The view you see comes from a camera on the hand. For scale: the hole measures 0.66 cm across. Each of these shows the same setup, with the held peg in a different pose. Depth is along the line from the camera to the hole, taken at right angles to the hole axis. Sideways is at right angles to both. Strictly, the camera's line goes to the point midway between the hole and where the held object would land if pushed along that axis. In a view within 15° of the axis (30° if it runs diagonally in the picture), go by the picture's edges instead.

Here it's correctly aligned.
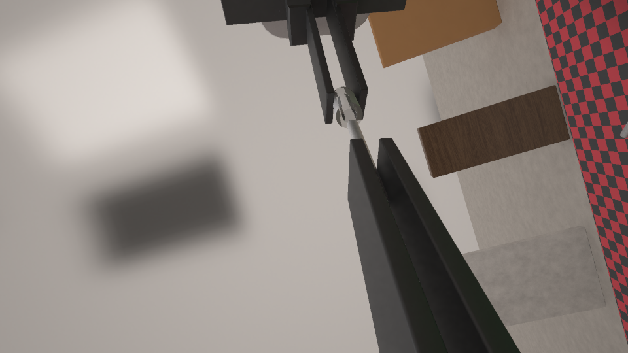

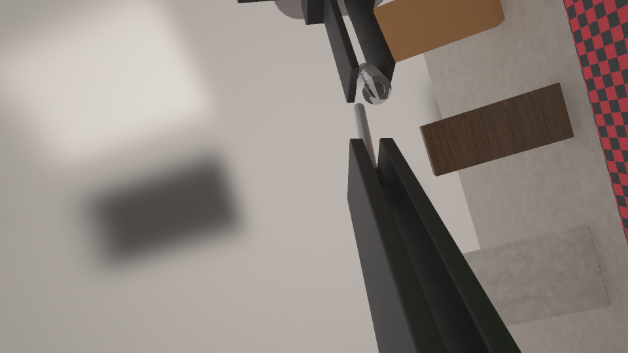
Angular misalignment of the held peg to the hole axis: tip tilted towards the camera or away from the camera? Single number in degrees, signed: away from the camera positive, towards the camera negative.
-7
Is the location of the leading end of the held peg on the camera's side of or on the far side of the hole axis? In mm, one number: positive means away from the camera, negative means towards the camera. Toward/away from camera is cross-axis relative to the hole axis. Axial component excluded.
0
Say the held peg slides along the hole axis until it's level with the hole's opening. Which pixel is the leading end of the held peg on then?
(356, 104)

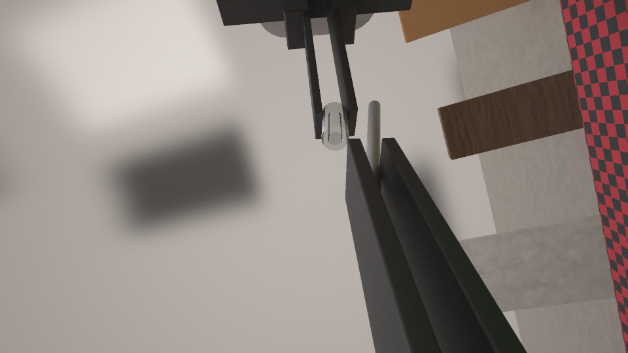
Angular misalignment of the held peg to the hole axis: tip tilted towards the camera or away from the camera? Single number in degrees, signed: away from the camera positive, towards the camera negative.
-6
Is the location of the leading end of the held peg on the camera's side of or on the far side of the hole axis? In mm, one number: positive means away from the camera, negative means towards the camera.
-14
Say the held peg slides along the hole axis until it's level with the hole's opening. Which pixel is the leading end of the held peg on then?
(373, 102)

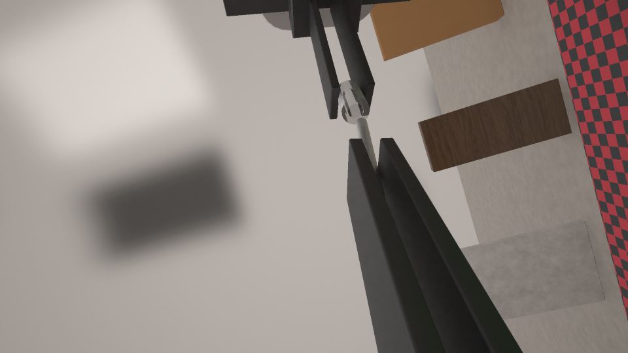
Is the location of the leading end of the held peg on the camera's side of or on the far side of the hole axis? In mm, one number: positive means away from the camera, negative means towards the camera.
3
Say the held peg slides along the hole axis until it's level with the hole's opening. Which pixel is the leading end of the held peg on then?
(359, 117)

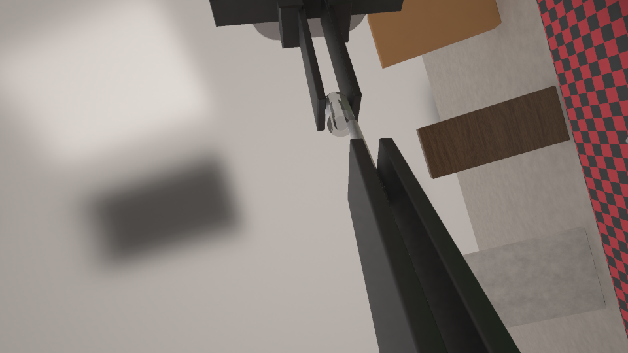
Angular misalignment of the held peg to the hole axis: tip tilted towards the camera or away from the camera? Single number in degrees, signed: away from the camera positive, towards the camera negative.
0
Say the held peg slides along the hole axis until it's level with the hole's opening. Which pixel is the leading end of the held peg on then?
(352, 123)

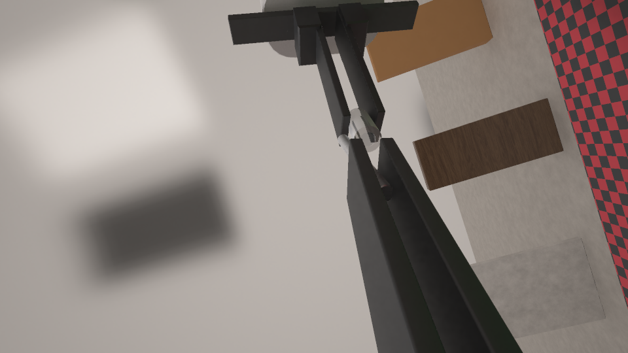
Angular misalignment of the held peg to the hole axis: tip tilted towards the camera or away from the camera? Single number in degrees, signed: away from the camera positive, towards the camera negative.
5
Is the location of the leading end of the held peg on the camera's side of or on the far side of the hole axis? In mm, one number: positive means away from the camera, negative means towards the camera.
-5
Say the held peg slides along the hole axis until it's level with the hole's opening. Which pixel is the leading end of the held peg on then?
(342, 138)
